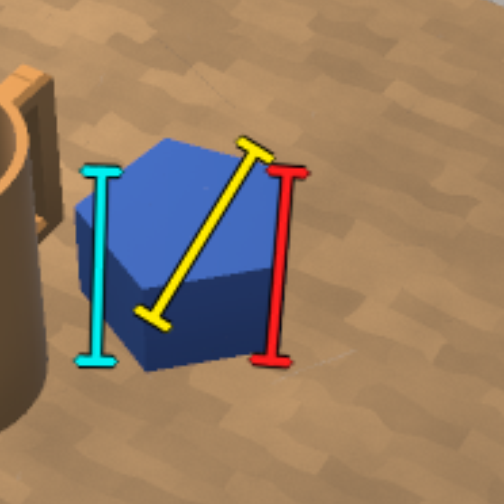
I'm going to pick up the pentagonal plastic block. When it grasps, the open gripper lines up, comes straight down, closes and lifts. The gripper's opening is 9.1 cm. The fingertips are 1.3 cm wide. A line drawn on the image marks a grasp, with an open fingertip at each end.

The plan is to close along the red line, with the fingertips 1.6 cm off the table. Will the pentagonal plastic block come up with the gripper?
Yes
